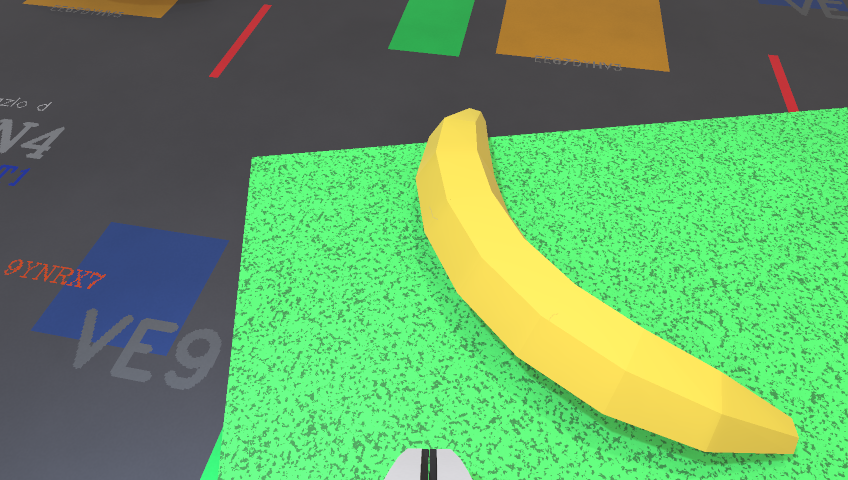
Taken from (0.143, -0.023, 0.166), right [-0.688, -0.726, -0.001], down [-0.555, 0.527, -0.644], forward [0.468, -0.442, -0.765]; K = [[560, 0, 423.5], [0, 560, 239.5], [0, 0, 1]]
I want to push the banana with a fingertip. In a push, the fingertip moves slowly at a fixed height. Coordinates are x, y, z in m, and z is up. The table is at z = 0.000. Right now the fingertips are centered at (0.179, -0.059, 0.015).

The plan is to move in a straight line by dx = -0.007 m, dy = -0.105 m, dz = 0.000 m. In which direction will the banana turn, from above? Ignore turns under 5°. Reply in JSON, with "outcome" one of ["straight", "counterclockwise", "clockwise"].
{"outcome": "counterclockwise"}
